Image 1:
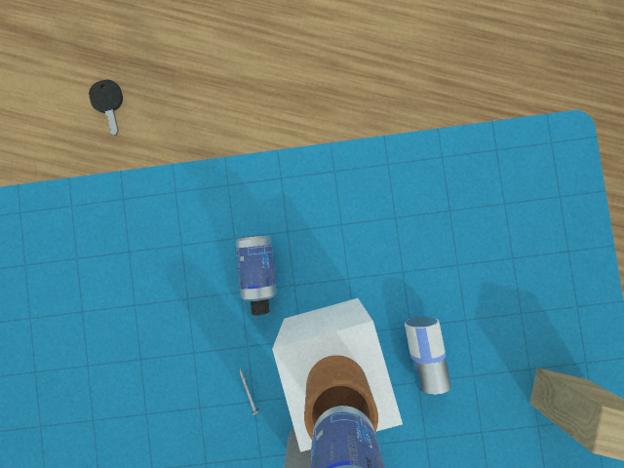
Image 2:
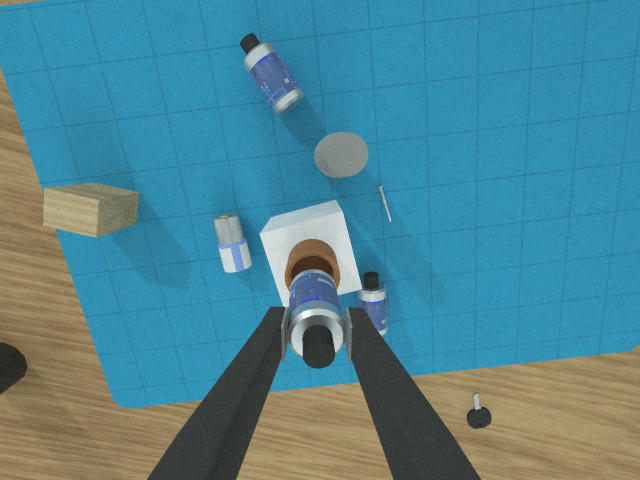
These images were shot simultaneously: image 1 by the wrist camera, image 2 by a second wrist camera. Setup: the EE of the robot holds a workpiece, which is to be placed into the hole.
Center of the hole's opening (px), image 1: (341,417)
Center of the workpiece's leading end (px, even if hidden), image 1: (343,436)
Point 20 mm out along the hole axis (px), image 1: (345,445)
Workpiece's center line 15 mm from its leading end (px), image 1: (345,459)
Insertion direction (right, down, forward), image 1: [0.02, 0.03, 1.00]
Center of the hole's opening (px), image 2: (312,277)
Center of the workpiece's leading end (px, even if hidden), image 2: (312,288)
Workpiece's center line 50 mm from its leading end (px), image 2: (317,339)
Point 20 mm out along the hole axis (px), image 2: (312,290)
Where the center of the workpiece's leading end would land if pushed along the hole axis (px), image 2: (312,279)
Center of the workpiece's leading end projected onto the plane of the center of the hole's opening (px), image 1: (340,415)
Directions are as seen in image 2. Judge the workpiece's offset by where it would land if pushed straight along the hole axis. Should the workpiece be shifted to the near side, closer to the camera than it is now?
Yes
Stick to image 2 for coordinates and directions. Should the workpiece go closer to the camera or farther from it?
Closer
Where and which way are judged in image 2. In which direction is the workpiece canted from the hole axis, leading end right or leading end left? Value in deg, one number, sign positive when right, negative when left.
-2
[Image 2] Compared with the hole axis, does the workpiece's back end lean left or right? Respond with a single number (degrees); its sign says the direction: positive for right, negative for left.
2
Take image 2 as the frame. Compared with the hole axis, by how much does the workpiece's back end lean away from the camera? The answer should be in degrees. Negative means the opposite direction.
3
